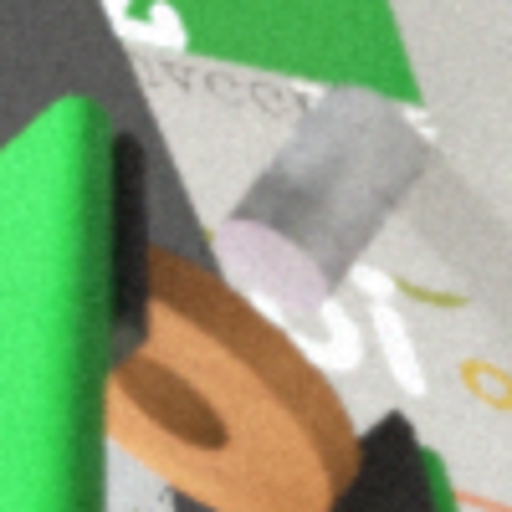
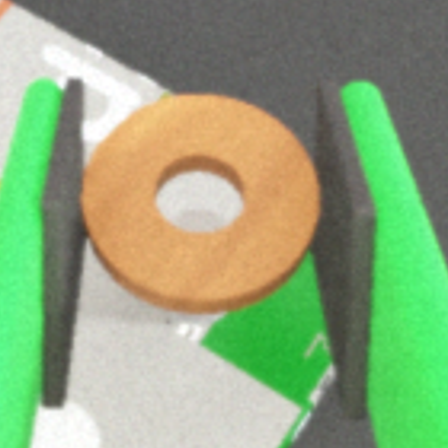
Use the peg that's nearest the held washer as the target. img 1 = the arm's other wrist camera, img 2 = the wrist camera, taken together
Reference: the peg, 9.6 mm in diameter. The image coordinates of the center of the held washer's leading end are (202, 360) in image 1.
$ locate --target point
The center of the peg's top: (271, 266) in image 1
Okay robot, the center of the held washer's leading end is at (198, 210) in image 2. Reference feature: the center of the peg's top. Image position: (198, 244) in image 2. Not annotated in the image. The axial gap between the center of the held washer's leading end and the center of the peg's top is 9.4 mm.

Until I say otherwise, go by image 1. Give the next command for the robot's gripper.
Tilt the held washer's back end 3 deg nearer to the camera, pivoting on its leading end. Then slide it straight on.
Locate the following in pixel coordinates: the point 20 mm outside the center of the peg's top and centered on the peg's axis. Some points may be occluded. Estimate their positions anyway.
(118, 467)
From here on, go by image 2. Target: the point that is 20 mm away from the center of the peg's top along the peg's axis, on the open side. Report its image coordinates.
(202, 169)
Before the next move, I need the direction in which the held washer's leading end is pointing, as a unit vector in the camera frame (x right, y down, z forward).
[0.05, 0.57, 0.82]
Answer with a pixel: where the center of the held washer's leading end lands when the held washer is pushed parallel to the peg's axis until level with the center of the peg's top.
(197, 243)
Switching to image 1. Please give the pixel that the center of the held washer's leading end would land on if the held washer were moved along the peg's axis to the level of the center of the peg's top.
(271, 268)
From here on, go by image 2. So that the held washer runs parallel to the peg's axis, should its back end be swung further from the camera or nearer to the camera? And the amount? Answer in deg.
nearer, 3 deg
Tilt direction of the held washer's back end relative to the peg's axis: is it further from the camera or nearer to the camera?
further
